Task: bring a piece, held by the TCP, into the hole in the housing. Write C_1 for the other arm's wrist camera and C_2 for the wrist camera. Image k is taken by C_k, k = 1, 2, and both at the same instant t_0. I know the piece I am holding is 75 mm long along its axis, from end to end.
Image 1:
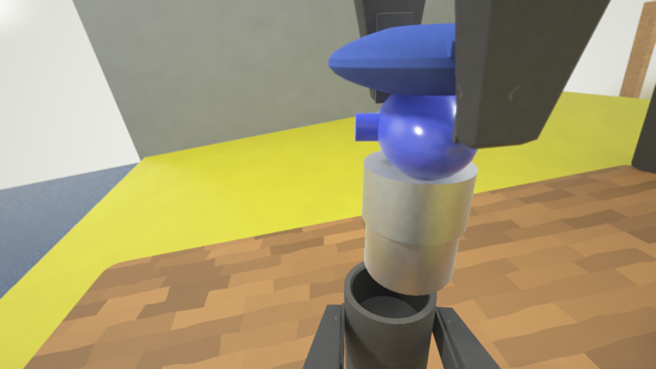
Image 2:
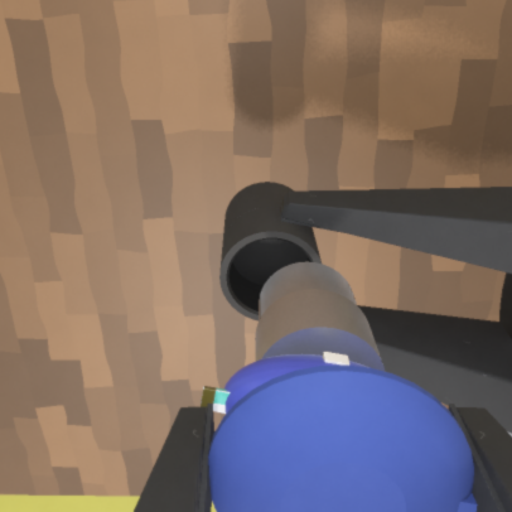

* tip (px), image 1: (406, 265)
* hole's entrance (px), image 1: (389, 286)
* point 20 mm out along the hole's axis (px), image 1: (391, 246)
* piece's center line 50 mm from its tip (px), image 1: (421, 126)
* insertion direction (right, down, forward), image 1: [0.04, 0.91, 0.40]
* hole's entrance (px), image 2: (271, 278)
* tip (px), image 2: (305, 301)
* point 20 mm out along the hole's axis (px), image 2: (274, 310)
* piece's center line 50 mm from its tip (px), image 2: (325, 414)
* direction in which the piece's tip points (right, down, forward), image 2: [0.07, -0.31, 0.95]
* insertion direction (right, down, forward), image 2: [0.06, -0.33, 0.94]
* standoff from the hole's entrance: 19 mm
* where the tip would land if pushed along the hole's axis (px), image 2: (300, 272)
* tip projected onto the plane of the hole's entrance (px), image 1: (403, 304)
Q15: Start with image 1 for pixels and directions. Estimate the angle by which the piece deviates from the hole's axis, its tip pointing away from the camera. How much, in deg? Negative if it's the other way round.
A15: -1
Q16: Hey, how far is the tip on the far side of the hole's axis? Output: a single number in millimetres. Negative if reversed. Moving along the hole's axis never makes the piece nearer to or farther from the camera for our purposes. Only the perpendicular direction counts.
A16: -9
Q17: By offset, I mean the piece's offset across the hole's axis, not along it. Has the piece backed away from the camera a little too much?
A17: No
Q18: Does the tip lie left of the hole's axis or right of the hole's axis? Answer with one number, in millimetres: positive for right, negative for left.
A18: +6
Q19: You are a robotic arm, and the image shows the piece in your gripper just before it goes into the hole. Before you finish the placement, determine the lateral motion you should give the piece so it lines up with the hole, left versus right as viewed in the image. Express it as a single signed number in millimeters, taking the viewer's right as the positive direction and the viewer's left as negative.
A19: -6 mm
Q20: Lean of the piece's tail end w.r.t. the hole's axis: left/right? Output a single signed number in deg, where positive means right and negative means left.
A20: +1
